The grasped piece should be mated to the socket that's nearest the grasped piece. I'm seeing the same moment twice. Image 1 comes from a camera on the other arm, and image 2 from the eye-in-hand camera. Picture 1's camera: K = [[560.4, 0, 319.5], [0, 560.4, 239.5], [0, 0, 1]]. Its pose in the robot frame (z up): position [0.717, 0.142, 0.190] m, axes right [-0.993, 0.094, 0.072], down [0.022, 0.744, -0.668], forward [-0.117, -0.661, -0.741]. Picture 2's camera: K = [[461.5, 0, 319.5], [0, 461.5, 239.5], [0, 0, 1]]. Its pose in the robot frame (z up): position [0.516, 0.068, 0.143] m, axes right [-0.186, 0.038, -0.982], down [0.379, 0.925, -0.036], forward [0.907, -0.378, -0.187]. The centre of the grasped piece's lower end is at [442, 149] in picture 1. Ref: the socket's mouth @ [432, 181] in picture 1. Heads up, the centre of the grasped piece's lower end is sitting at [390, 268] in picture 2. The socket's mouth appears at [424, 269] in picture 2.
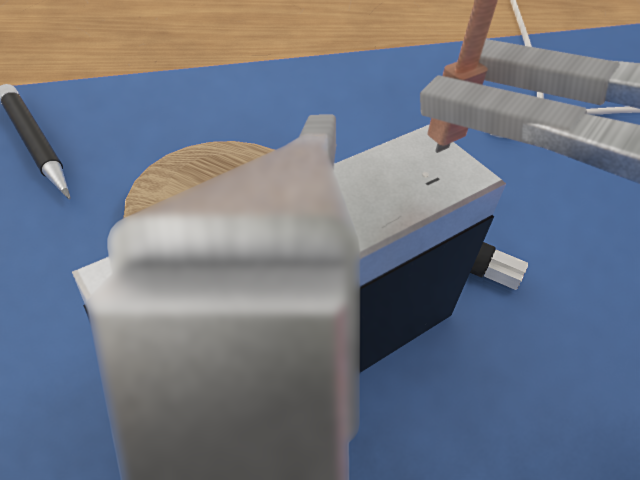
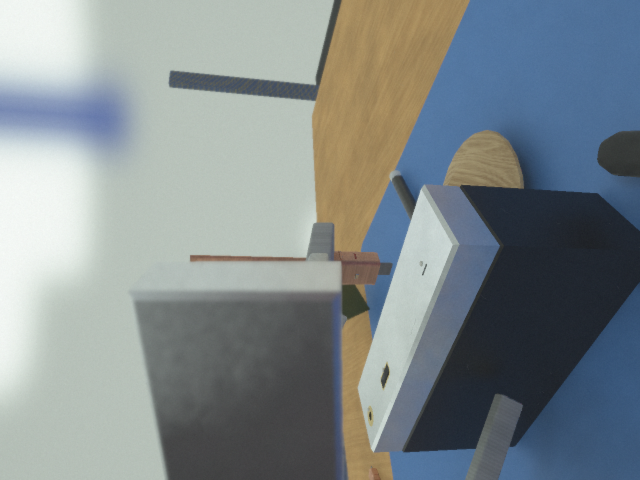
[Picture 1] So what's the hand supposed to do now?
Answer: It's lined up and straight, so push it straight in.
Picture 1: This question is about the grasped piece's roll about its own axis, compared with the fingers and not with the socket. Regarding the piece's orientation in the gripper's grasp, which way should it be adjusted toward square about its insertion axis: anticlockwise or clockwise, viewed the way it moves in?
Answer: Anticlockwise
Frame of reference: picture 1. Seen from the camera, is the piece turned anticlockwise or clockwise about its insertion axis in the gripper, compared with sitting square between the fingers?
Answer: Clockwise
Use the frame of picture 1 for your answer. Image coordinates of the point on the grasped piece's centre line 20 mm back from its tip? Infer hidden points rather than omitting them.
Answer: [459, 90]
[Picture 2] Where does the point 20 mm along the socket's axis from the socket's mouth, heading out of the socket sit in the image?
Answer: [370, 268]
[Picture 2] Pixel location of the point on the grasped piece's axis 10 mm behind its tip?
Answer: [363, 268]
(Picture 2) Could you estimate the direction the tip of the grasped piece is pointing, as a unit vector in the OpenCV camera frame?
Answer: [0.98, 0.03, 0.19]
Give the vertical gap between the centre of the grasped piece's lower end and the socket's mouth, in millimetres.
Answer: 12.5
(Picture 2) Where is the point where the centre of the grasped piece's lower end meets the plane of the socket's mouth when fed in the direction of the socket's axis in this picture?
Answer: [424, 269]
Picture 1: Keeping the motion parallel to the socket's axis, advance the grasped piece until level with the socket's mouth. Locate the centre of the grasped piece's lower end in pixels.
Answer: [432, 181]
